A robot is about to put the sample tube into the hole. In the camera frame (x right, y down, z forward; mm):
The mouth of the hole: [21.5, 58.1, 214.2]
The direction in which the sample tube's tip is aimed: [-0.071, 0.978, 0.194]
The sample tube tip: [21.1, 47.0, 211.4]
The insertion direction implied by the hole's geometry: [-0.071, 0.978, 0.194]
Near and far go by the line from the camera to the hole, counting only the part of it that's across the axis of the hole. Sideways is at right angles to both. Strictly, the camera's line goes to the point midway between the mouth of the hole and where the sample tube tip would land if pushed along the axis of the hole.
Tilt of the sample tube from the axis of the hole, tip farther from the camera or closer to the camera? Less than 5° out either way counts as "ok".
ok
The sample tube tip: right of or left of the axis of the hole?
left
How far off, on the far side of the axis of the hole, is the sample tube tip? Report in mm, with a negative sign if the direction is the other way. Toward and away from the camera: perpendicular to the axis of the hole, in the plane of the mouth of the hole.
-0.7
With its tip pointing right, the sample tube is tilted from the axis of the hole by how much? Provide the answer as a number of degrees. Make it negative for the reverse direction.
0.0
